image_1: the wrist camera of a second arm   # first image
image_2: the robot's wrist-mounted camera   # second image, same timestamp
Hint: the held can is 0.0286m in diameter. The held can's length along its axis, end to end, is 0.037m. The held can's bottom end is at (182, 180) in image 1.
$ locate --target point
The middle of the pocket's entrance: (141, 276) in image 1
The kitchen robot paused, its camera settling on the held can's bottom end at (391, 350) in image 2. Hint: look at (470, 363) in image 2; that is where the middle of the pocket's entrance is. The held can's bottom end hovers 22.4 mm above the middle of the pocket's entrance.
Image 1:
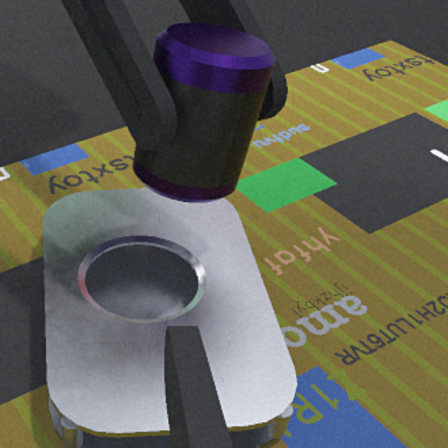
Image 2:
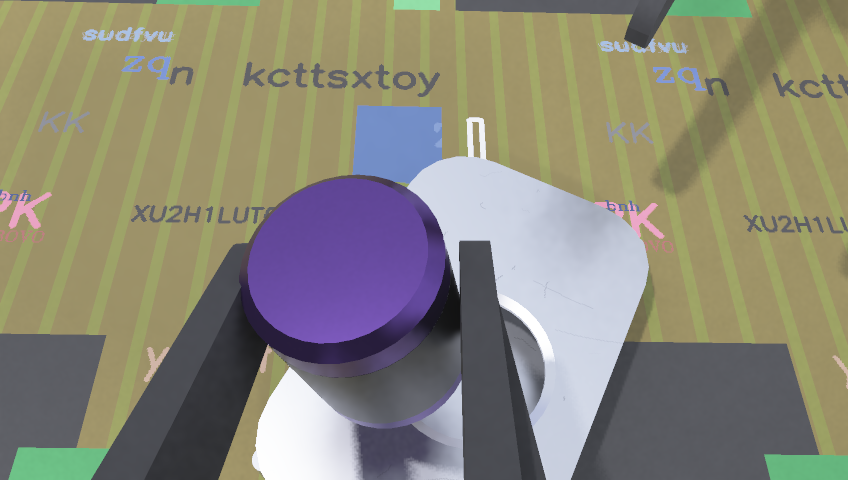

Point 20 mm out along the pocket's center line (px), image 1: (145, 219)
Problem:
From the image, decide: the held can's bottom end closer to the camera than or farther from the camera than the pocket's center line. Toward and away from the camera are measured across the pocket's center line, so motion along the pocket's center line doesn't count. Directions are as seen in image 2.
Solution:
Closer
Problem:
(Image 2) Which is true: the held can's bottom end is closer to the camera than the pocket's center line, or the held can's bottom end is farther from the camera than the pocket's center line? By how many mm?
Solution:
Closer, 8.2 mm
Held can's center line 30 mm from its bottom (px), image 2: (349, 277)
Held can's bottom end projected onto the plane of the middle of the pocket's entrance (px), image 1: (175, 244)
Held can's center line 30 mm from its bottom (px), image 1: (210, 68)
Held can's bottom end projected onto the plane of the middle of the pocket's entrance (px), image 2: (393, 391)
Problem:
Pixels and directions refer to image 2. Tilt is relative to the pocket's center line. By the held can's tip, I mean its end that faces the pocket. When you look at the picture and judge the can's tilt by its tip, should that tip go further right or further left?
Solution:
The tip should go further left.
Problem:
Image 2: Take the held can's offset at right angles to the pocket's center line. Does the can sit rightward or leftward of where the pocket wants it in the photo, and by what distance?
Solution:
Leftward, 15.5 mm
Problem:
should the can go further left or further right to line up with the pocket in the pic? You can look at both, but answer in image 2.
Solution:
further right
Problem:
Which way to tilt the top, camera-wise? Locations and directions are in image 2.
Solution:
Away from the camera.
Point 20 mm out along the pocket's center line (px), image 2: (479, 324)
